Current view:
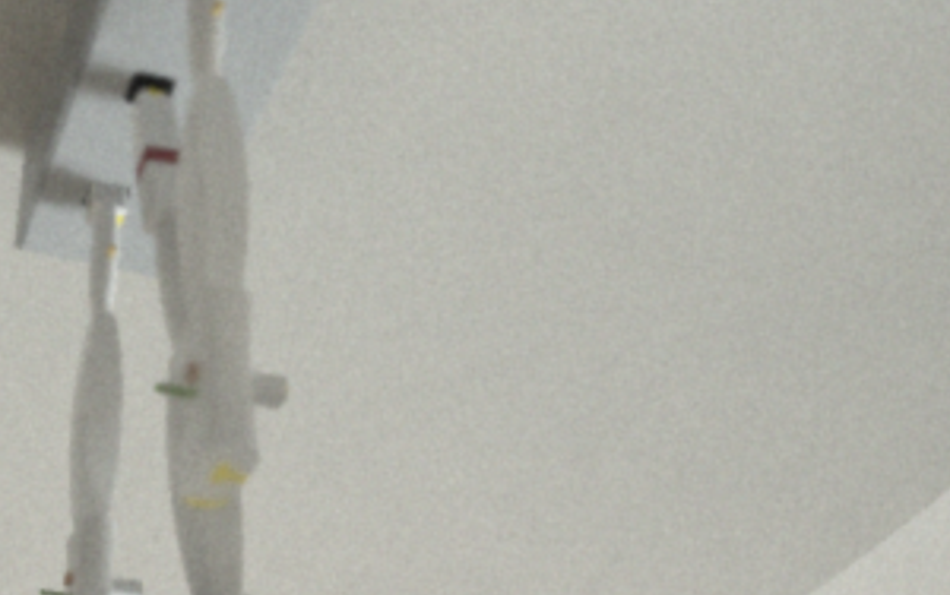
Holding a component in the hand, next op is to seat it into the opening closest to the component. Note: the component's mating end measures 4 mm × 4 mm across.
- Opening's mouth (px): [149, 90]
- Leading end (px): [149, 97]
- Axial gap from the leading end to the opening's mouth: 0.9 mm
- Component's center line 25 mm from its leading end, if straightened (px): [147, 281]
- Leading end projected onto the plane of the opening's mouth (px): [149, 92]

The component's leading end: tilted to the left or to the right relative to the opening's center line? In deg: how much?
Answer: Left, 6°

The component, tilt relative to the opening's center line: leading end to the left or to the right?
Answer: Left

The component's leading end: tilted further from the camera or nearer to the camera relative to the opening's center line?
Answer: Nearer

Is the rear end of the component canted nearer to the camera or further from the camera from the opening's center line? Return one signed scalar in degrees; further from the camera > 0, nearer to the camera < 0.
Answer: 2
